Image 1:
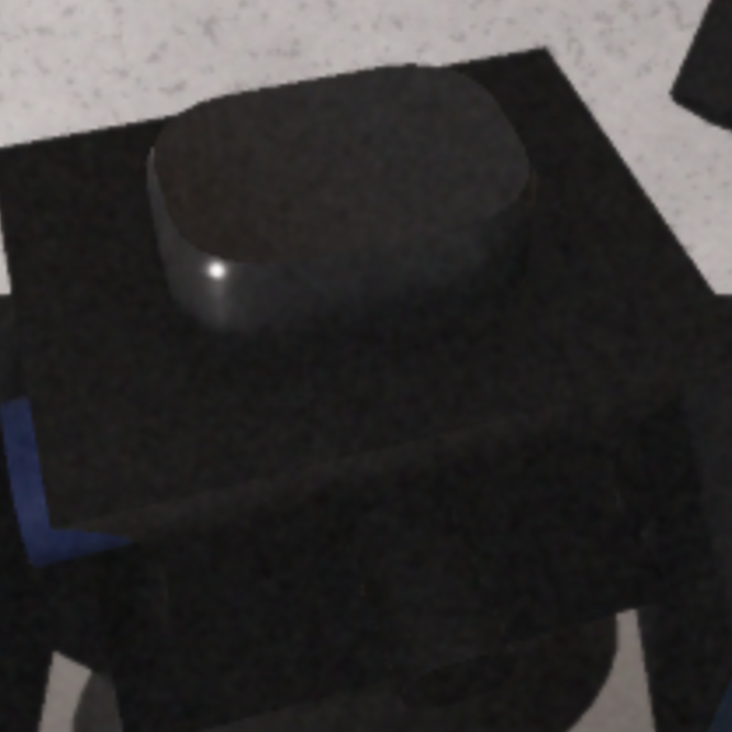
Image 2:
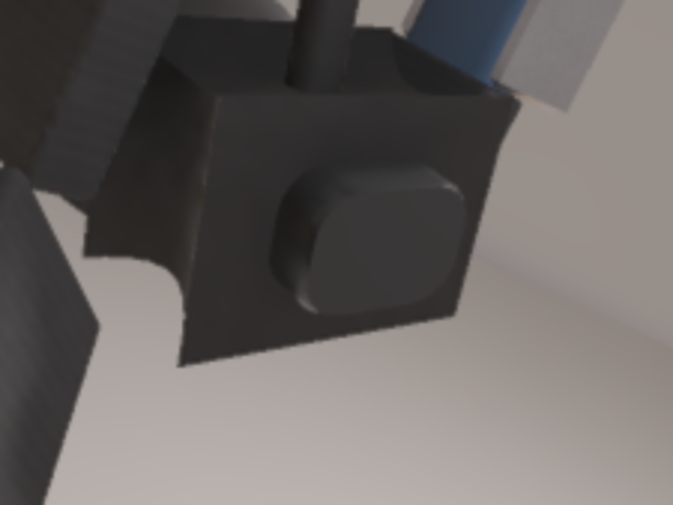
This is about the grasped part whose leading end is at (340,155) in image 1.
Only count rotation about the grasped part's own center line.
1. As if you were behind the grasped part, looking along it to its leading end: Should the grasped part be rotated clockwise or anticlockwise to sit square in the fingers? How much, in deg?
anticlockwise, 17°
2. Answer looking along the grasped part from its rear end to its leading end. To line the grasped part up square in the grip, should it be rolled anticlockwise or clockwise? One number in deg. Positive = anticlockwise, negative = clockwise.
17
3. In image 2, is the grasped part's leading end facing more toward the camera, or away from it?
toward
